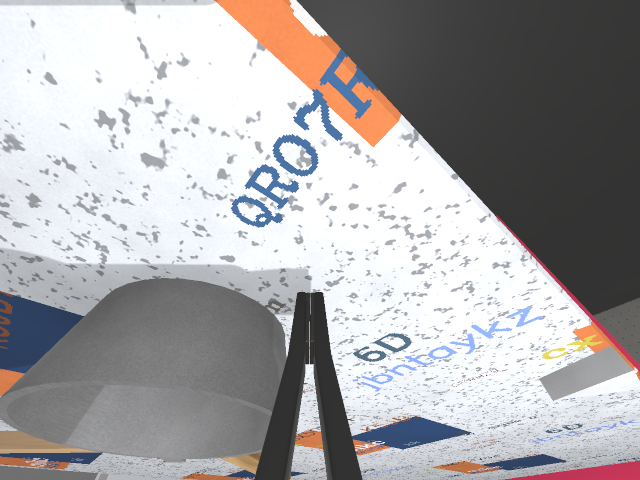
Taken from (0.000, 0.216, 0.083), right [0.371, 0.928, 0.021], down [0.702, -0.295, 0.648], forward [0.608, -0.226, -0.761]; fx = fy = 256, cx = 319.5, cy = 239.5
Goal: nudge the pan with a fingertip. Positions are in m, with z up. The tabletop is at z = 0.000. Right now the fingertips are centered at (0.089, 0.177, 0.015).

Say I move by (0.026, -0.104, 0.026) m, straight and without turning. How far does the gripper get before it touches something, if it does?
About 0.015 m

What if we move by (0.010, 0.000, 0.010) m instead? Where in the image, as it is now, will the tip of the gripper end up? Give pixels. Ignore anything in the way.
(318, 336)

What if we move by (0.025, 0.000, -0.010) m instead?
(328, 314)
